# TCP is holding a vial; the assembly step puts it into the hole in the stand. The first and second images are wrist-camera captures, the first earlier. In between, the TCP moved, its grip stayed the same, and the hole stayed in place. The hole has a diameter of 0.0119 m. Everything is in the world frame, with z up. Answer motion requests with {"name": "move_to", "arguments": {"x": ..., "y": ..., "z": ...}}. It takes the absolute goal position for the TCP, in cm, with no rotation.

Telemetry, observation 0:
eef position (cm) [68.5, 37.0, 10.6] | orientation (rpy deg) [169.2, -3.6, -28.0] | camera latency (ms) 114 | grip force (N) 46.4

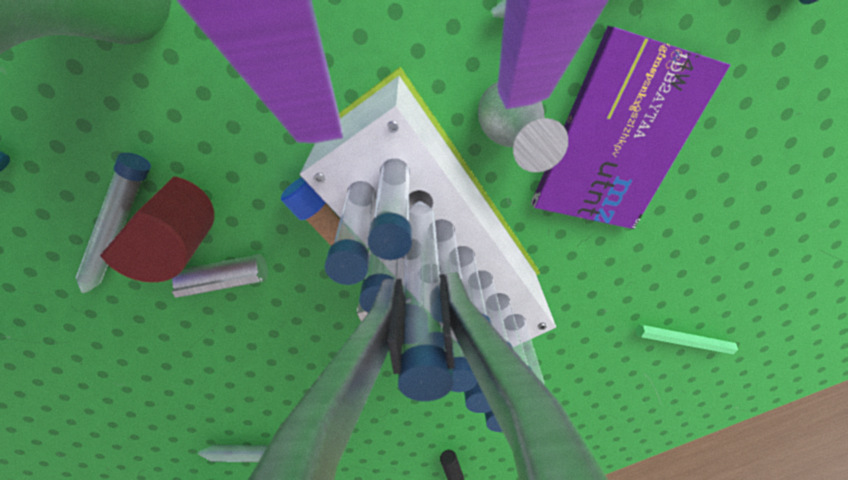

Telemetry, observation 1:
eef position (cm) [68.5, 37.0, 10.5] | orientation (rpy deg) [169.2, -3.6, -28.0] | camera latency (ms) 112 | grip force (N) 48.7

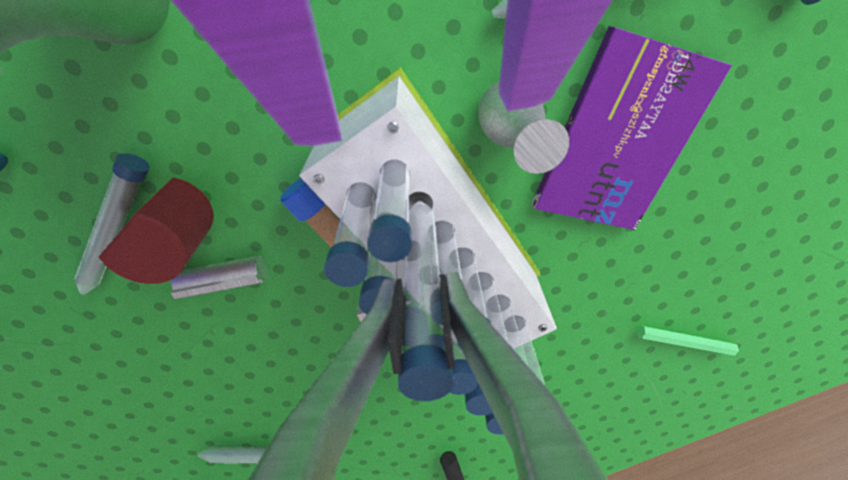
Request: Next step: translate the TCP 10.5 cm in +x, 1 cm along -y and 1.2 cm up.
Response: {"name": "move_to", "arguments": {"x": 79.0, "y": 36.0, "z": 11.7}}

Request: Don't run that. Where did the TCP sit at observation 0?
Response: [68.5, 37.0, 10.6]
